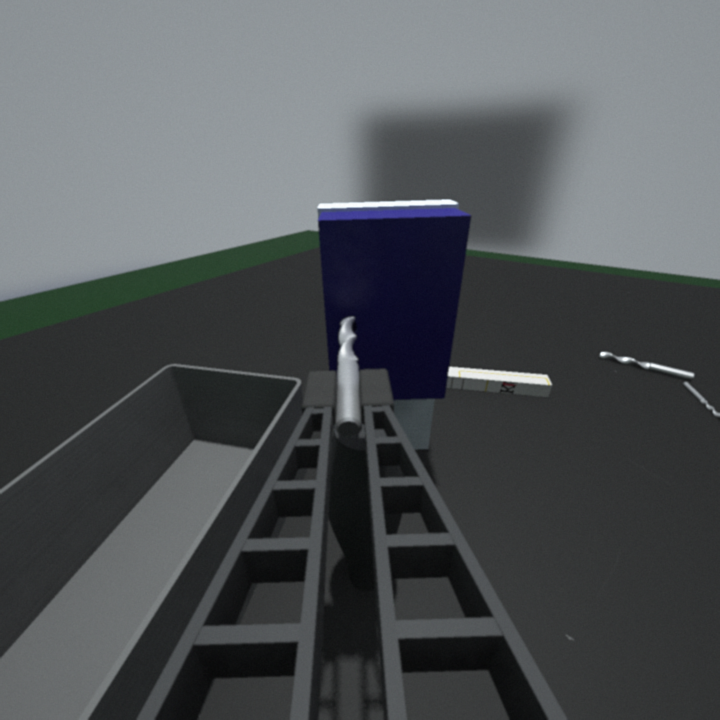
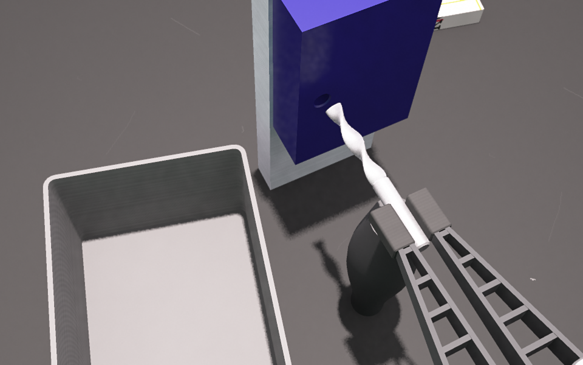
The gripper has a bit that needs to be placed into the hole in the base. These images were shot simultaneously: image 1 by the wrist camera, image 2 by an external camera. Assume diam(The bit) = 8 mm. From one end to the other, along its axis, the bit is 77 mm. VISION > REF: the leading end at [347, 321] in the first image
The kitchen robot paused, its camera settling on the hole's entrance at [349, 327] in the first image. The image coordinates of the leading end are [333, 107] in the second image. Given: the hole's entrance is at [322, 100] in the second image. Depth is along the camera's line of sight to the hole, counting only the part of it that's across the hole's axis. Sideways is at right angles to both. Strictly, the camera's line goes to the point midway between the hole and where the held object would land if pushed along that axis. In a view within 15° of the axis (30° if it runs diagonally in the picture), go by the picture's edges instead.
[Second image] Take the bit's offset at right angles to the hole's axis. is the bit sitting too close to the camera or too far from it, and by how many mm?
too close to the camera, 8 mm
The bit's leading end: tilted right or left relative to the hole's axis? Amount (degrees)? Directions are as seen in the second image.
0.0 degrees
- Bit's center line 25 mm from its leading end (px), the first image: [347, 345]
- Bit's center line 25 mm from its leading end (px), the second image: [359, 150]
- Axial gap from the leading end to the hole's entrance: 11 mm
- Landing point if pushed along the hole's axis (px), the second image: [321, 90]
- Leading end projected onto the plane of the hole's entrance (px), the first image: [347, 312]
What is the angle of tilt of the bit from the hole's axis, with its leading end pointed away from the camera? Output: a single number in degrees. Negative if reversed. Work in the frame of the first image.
0.0
